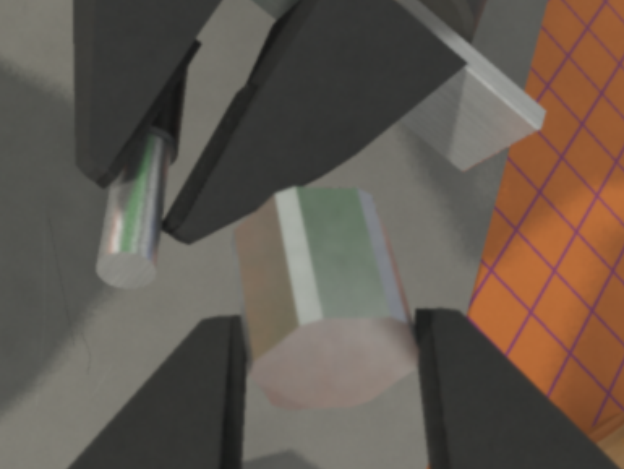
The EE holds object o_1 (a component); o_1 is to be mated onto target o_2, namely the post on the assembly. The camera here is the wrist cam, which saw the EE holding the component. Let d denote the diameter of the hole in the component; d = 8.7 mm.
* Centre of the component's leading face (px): [309, 235]
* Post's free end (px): [126, 270]
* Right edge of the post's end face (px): [156, 272]
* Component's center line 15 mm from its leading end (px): [329, 328]
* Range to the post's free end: 14.7 cm
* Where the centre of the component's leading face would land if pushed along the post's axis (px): [309, 221]
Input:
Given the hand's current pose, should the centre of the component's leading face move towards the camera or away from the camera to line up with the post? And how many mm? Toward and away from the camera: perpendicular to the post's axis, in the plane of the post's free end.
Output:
13.0 mm away
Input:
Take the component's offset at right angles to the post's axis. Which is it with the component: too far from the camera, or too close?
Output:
Too close to the camera, 13.0 mm.
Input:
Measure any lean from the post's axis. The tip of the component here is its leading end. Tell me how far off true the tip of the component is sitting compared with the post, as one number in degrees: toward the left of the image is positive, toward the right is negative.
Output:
9°
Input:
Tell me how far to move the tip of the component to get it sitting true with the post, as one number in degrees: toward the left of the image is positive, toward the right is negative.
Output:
-9°
